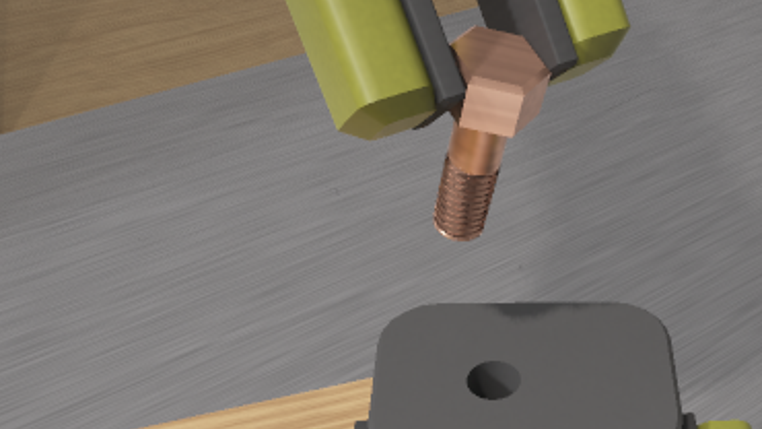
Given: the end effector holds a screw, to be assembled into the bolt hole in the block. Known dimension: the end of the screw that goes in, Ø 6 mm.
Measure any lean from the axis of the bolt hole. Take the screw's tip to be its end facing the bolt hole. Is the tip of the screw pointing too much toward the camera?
No
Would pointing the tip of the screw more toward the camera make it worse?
No
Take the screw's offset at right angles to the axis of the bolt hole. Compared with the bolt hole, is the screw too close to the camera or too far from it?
Too far
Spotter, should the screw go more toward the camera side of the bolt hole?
Yes
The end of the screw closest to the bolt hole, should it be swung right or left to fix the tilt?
It should be swung right.
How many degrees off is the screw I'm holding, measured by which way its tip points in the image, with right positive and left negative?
-13°
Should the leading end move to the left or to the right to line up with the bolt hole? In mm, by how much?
3.1 mm right
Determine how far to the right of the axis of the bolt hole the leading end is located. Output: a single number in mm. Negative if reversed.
-3.1
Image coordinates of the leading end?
[458, 223]
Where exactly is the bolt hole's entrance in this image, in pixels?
[493, 380]
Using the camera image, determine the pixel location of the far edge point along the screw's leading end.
[457, 206]
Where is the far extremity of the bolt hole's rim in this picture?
[492, 361]
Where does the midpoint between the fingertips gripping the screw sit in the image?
[492, 98]
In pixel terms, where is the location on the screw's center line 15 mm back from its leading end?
[482, 122]
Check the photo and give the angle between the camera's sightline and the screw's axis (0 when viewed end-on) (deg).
46
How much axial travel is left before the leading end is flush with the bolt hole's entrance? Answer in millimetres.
18.7 mm
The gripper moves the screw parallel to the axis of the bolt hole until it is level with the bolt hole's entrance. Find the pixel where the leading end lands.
[466, 341]
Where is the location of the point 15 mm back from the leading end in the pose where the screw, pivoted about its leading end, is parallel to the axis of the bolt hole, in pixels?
[449, 109]
